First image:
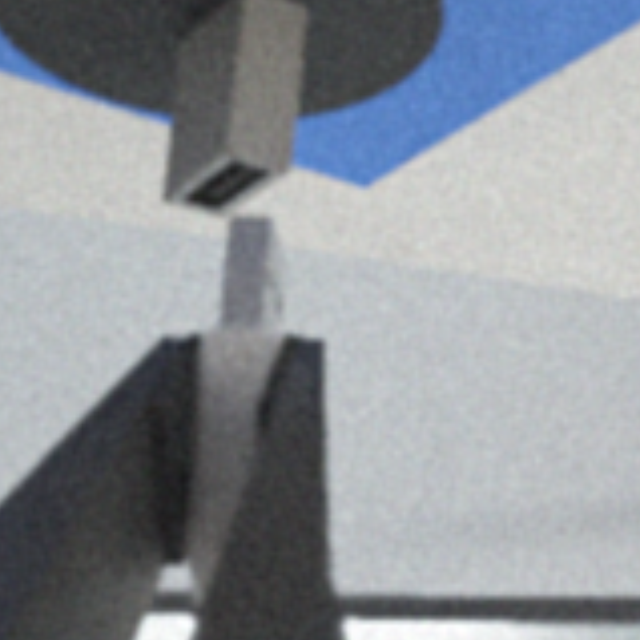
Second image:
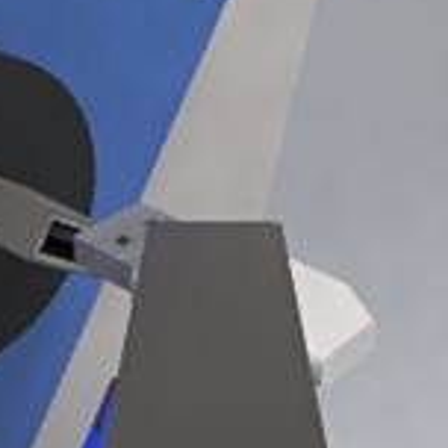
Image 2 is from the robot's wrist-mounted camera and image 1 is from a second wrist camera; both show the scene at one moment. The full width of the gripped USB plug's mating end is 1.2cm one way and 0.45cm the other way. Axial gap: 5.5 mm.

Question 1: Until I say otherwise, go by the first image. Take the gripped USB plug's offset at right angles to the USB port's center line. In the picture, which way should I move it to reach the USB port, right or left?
left
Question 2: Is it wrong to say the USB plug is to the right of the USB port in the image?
No
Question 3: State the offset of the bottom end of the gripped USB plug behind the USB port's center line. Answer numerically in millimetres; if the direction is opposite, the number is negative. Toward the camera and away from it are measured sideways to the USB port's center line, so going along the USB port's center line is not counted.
0.5
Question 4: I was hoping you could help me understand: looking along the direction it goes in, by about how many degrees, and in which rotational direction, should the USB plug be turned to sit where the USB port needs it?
37° clockwise
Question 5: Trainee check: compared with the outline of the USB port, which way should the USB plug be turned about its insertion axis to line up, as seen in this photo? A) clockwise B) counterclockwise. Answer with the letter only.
A
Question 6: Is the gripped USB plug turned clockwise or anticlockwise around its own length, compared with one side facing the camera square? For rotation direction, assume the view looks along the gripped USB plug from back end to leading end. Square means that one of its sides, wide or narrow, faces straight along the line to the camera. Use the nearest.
Anticlockwise
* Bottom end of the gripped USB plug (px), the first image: (259, 240)
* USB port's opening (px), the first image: (224, 185)
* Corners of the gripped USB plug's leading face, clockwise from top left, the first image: (227, 214), (273, 215), (288, 264), (245, 264)
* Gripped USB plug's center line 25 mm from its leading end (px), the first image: (240, 481)
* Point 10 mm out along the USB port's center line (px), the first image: (215, 277)
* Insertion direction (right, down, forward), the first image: [0.01, -0.95, 0.32]
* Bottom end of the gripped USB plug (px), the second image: (107, 231)
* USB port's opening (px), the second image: (74, 245)
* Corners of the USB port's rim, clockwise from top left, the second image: (52, 219), (108, 238), (94, 269), (37, 252)
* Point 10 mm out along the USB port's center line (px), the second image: (126, 272)
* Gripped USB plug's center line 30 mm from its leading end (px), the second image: (285, 321)
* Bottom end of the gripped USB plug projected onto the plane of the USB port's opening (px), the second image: (79, 217)
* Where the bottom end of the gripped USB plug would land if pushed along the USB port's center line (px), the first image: (263, 191)
